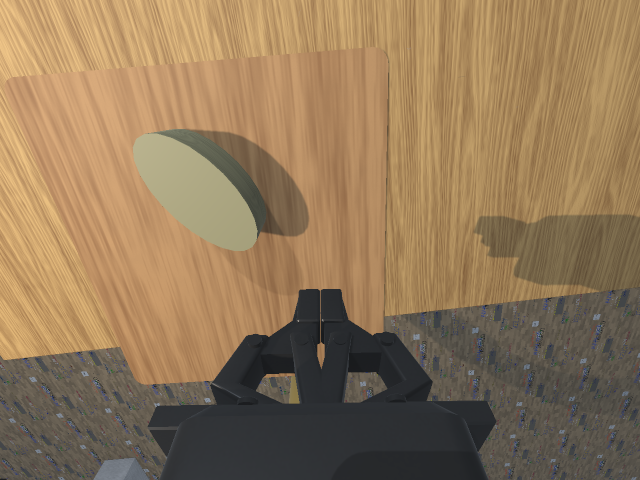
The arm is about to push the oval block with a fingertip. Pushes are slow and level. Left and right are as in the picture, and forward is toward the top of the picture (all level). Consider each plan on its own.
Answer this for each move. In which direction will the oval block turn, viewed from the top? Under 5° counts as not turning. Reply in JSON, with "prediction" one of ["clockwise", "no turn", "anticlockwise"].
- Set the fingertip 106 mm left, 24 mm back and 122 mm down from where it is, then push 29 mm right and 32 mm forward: {"prediction": "anticlockwise"}
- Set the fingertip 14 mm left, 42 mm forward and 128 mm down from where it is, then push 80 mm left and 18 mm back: {"prediction": "anticlockwise"}
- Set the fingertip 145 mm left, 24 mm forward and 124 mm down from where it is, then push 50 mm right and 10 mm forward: {"prediction": "clockwise"}
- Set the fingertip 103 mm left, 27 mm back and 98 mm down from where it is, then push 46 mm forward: {"prediction": "clockwise"}
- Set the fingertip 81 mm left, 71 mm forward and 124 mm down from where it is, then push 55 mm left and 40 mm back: {"prediction": "anticlockwise"}
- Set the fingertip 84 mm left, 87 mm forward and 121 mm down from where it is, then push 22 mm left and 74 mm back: {"prediction": "anticlockwise"}
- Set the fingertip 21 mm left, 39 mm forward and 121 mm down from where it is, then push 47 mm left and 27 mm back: {"prediction": "clockwise"}
